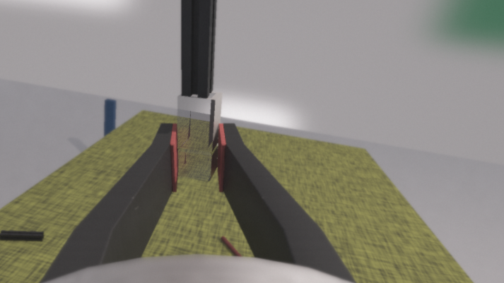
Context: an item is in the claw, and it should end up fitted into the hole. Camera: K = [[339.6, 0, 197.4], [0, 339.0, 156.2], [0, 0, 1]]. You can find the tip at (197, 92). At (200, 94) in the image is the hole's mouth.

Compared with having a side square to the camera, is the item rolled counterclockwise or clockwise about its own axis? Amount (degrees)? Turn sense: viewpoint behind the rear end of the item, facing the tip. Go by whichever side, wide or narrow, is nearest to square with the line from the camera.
clockwise, 14°

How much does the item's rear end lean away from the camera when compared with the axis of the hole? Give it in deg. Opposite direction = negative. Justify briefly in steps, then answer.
If it were straight, the item would be seen about 79° from end-on
It's seen about 71° from end-on
Its rear end leans 79 - 71 = 8° towards the camera, so its tip points away from the camera
Final answer: -8

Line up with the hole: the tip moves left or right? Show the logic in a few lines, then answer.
Tip at (197, 92), hole at (200, 94)
Gap along the axis ≈ 1.3 mm
Pushed straight in, it lands at (197, 96)
Its miss has a component of 3.4 px left
Scale that way ≈ 2.56 px/mm
Offset = 3.4 / 2.56 = 1.3 mm
Final answer: right

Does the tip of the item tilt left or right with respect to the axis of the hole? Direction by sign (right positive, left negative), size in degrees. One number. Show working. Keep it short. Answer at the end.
Tip at (197, 92)
30 mm back along its center line: (199, 8)
If it were straight, that would be at (201, 7)
The difference has a component of 1.9 px left
At about 2.89 px/mm, that's 1.9 / 2.89 = 0.7 mm
Its rear end leans asin(0.7 / 30) = 1° that way, so its tip points right
Final answer: 1
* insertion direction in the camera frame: [-0.04, 0.93, 0.37]
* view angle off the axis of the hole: 79°
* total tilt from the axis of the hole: 8°
